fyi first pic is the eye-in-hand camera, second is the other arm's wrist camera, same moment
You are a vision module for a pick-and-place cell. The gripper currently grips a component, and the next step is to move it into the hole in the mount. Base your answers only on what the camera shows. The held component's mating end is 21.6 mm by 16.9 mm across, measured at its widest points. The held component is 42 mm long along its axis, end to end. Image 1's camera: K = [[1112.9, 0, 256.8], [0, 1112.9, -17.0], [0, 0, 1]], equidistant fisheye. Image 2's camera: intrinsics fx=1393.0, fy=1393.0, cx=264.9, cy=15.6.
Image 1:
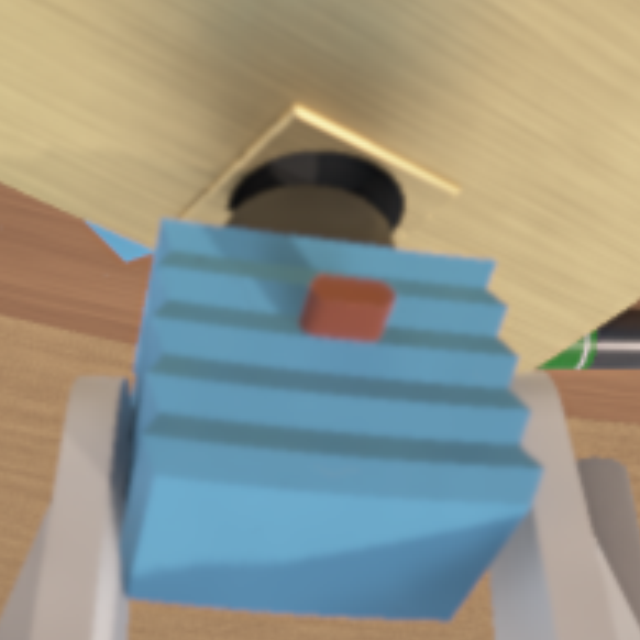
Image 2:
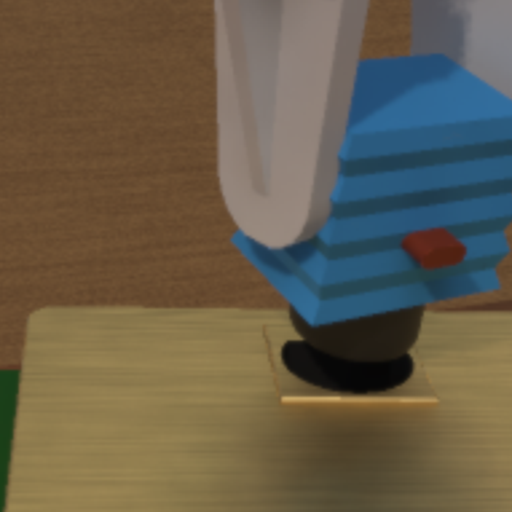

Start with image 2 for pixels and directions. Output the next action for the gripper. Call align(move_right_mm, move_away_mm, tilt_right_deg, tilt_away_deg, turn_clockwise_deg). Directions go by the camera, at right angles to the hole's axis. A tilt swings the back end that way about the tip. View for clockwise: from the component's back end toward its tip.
align(-0.3, -1.9, -5, 5, 25)
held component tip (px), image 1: [304, 249]
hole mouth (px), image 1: [316, 210]
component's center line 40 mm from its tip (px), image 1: [318, 540]
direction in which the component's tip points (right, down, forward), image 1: [0.00, -0.51, 0.86]
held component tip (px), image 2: [352, 325]
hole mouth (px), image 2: [347, 358]
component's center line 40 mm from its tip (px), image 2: [398, 103]
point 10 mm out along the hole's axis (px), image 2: [352, 302]
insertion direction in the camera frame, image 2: [-0.07, 0.97, 0.25]
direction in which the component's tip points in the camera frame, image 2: [-0.16, 0.93, 0.35]
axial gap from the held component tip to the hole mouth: 5.2 mm
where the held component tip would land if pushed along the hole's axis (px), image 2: [349, 353]
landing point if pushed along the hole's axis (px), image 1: [303, 216]

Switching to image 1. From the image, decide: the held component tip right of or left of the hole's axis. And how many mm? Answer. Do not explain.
left, 1.6 mm

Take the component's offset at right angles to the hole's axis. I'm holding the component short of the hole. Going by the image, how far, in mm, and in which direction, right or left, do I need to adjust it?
1.6 mm, right
